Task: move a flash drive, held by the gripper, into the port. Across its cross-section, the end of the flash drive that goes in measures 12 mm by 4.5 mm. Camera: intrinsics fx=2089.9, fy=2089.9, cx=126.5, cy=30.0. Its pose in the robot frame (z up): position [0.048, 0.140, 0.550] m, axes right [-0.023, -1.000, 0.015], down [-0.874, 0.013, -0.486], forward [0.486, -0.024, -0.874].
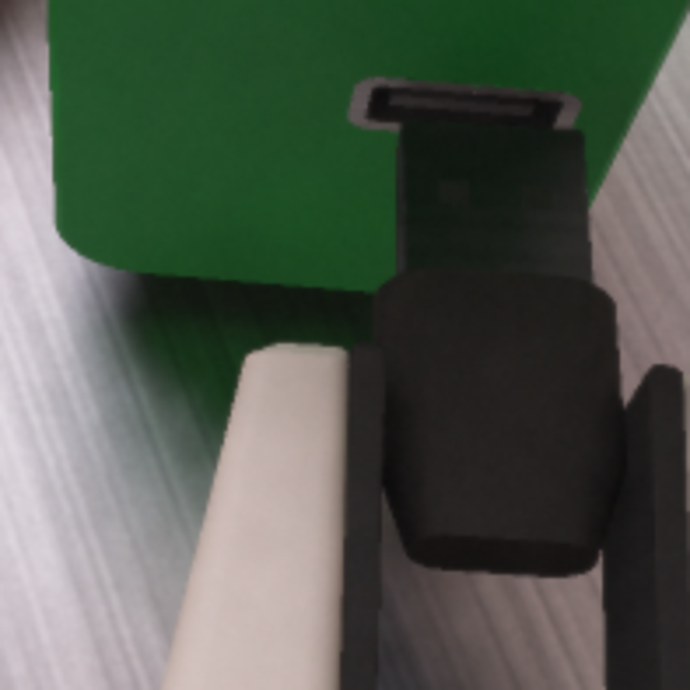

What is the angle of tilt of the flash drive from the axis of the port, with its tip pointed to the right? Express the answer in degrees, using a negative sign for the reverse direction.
-1.5

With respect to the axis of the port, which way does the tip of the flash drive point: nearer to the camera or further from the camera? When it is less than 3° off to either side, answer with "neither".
Further

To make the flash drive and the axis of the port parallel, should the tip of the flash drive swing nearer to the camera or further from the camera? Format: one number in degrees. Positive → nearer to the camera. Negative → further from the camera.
6.9

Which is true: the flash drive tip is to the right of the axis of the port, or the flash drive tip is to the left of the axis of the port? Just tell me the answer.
Right

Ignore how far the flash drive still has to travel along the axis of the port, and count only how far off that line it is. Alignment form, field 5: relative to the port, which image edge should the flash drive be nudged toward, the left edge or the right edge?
Left edge

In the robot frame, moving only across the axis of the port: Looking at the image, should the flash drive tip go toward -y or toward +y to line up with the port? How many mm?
+y, 1.7 mm

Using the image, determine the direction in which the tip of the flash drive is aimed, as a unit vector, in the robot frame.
[0.99, -0.10, -0.12]

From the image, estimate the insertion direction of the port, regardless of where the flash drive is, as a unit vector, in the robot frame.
[0.99, -0.11, 0.00]

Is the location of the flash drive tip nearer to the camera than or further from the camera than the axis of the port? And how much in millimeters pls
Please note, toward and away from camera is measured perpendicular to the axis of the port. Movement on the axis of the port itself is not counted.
Further, 0.5 mm
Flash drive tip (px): (488, 140)
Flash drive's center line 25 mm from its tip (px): (499, 489)
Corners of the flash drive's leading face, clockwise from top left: (401, 115), (584, 127), (572, 164), (394, 152)
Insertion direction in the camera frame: [0.08, -0.87, 0.49]
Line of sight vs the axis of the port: 62.6°
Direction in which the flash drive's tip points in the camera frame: [0.08, -0.80, 0.59]
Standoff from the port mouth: 2.0 mm
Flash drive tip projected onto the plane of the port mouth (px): (488, 113)
